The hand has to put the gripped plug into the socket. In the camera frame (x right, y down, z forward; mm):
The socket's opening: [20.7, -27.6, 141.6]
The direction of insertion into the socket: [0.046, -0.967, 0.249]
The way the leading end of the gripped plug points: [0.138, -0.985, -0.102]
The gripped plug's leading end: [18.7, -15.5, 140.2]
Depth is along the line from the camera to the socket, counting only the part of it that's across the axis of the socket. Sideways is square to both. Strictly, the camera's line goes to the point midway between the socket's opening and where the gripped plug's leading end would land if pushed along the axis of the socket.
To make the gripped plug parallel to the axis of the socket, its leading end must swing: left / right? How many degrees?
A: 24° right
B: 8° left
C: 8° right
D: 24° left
B
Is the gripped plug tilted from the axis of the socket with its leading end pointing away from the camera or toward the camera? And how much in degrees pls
toward, 19°
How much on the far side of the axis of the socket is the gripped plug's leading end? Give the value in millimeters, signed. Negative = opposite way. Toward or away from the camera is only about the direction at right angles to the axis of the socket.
+1.5
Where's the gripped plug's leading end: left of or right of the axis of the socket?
left
